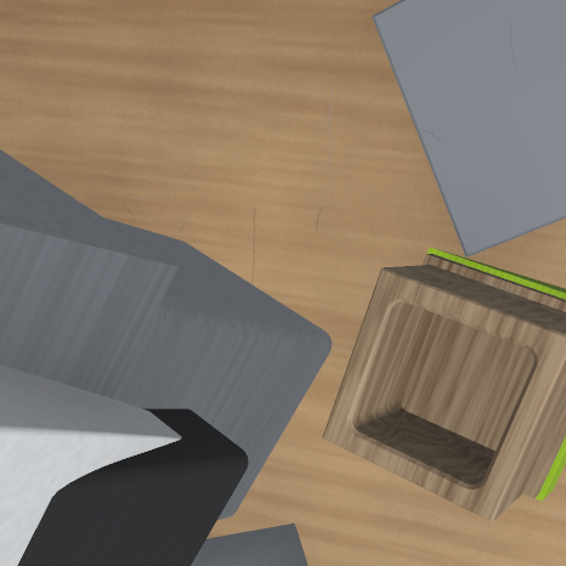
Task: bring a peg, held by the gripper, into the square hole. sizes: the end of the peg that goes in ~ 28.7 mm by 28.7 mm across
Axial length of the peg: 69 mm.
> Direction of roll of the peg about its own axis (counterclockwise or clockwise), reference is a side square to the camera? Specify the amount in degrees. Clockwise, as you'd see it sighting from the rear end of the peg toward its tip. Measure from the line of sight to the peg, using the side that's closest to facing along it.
Clockwise, 29 deg
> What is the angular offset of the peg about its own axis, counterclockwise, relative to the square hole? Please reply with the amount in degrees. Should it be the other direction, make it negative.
-9
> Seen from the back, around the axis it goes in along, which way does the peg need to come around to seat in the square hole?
Counterclockwise
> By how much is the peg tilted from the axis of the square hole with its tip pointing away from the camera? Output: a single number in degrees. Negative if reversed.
5
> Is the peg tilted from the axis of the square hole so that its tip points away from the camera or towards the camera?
Away
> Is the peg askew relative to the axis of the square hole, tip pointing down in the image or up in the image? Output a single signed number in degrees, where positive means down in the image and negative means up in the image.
8
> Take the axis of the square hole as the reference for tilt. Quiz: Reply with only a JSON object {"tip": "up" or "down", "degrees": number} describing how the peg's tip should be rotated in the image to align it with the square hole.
{"tip": "up", "degrees": 8}
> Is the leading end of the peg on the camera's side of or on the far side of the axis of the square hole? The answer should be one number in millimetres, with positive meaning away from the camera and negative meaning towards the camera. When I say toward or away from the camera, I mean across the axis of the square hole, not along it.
2.8
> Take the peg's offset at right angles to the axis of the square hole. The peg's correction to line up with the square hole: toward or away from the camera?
Toward
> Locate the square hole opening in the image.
(435,393)
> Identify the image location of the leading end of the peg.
(201,376)
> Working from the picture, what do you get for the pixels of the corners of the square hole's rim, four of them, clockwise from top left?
(394,298), (537,352), (477,490), (347,427)
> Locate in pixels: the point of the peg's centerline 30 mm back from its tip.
(54,369)
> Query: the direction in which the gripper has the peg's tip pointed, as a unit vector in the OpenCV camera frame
[0.55, 0.00, 0.84]
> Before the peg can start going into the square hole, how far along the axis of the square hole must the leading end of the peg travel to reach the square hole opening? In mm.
74.3 mm
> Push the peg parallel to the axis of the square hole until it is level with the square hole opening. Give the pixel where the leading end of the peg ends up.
(400,331)
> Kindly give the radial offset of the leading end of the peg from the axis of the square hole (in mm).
14.6 mm
